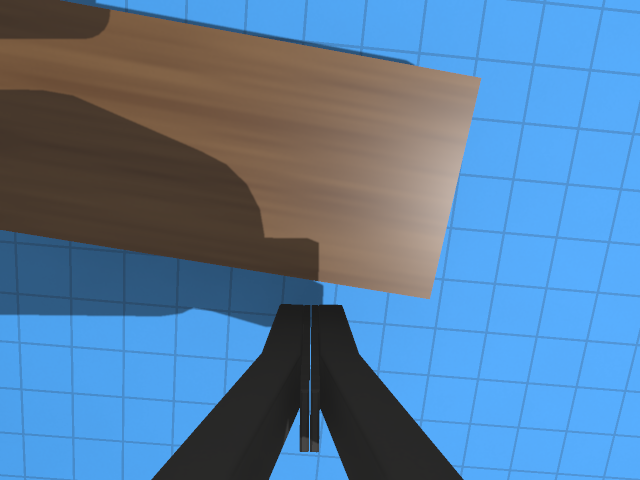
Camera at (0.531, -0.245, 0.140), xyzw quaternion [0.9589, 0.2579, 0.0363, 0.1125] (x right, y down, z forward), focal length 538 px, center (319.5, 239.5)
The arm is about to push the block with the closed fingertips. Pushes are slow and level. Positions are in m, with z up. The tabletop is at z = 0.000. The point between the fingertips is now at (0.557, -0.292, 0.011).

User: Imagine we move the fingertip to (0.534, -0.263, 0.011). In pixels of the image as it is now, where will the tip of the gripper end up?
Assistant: (288, 183)

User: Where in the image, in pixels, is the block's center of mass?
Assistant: (235, 150)

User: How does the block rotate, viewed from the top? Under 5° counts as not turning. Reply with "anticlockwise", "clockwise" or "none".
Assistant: anticlockwise
